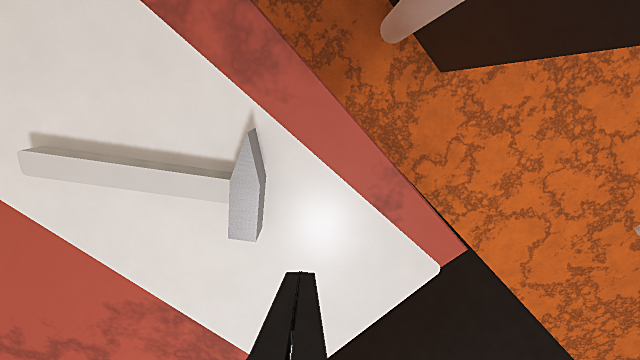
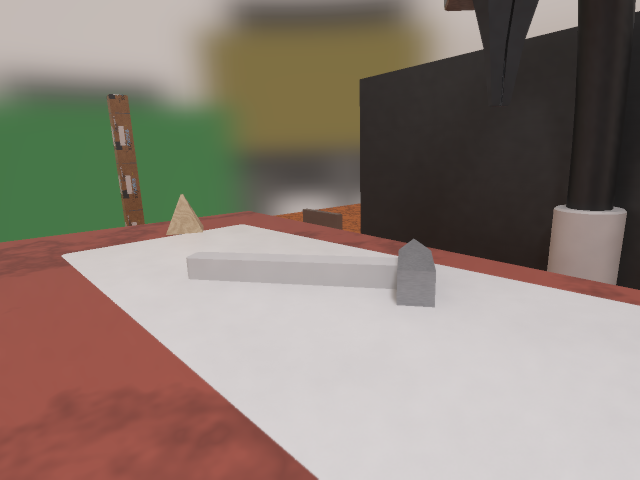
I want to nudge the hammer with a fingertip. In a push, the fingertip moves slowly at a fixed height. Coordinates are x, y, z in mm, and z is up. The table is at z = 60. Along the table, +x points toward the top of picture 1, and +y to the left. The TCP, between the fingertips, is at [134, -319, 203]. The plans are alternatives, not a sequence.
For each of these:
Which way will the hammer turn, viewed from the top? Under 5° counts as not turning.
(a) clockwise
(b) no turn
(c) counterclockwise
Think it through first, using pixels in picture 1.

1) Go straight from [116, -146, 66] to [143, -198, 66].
Center of mass: [235, 192]
Path: [142, 197] to [188, 171]
Looking along the push, its line passes 39 mm left of the center of mass.
Pushing on the left turns it clockwise.
Answer: a

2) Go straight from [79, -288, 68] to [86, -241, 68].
Center of mass: [235, 192]
Path: [283, 231] to [238, 225]
Looking along the push, its line passes 39 mm left of the center of mass.
Pushing on the left turns it clockwise.
Answer: a
